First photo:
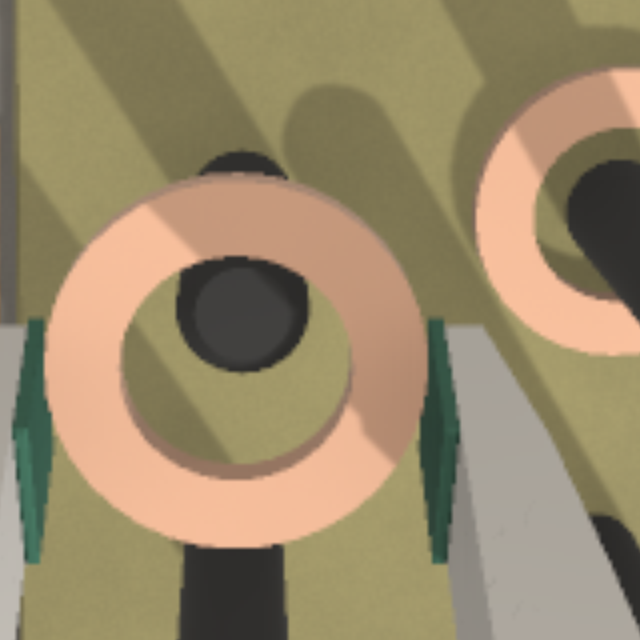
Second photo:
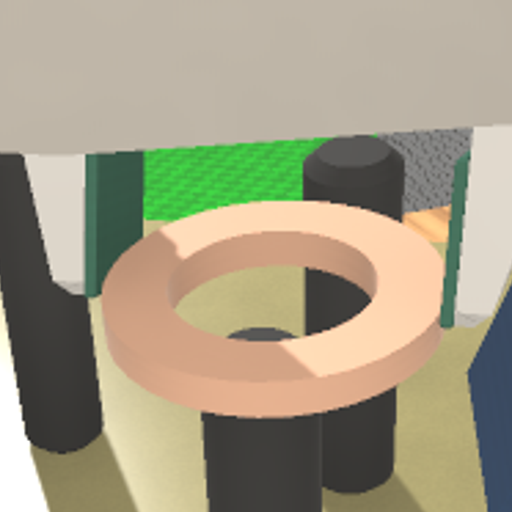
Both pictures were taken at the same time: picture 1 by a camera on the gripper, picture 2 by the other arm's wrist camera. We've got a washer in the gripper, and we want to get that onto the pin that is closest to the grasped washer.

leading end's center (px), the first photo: [236, 356]
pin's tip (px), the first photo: [242, 314]
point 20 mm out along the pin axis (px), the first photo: [243, 373]
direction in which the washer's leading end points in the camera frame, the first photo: [0.00, -0.26, 0.96]
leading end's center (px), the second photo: [272, 318]
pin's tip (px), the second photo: [258, 351]
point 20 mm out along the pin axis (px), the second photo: [252, 188]
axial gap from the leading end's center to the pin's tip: 1.8 mm
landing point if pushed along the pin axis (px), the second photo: [272, 332]
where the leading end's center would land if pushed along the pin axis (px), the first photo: [236, 351]

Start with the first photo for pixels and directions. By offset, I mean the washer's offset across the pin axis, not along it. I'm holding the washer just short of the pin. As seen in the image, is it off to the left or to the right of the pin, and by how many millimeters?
To the left, 0.7 mm

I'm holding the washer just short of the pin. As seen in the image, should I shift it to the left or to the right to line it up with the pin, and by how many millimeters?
To the right, 0.7 mm

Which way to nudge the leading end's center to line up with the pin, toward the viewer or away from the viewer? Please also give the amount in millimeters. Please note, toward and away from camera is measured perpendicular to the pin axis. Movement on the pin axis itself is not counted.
toward, 3.9 mm
